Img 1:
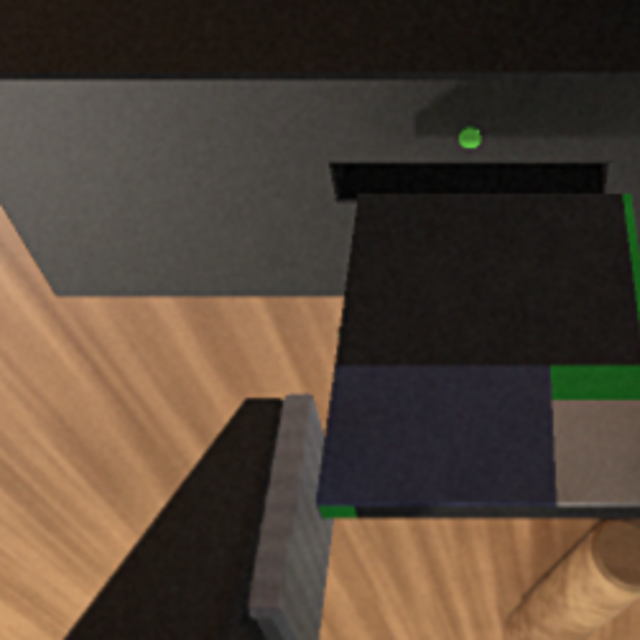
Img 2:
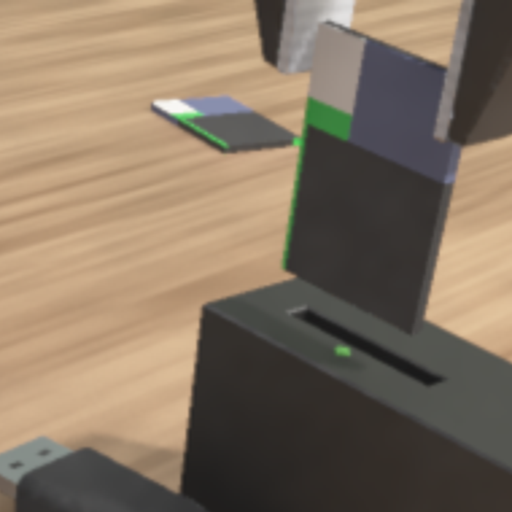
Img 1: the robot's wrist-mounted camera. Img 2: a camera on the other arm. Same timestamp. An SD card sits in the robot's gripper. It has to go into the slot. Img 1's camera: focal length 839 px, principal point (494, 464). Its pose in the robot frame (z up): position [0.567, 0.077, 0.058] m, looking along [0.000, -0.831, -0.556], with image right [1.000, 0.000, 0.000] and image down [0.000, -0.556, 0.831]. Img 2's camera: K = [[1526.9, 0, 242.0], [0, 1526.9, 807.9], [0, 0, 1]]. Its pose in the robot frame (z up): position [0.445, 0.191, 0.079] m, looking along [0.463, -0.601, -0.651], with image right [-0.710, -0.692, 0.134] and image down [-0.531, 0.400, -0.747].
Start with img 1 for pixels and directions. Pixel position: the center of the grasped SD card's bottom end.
(494, 202)
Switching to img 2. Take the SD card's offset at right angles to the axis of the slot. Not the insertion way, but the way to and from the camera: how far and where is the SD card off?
0.8 mm too close to the camera
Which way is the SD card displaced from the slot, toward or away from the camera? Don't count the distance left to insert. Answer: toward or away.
toward
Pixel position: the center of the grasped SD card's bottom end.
(349, 300)
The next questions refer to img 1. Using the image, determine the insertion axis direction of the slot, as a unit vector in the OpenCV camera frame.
[0.00, -0.83, 0.56]
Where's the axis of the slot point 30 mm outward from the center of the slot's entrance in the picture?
(465, 438)
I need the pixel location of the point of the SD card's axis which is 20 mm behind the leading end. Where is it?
(494, 376)
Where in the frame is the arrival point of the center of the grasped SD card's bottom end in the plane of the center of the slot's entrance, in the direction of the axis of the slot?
(494, 159)
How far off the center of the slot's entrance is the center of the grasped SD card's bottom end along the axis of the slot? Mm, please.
6.0 mm
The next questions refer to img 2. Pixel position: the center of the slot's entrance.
(365, 344)
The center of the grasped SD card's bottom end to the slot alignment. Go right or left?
Right
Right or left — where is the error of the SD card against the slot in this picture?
Left
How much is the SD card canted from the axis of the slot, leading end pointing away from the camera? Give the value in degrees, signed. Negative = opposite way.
0.0
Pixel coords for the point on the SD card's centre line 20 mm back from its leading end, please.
(377, 149)
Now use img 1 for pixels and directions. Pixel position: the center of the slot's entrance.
(471, 183)
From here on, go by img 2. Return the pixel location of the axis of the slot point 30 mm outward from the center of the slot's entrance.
(409, 120)
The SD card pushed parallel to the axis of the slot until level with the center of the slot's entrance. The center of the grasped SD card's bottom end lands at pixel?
(341, 342)
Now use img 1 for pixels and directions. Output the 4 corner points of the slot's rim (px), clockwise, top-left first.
(332, 165), (609, 165), (604, 200), (338, 200)
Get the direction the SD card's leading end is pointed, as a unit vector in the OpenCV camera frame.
[0.00, -0.83, 0.56]
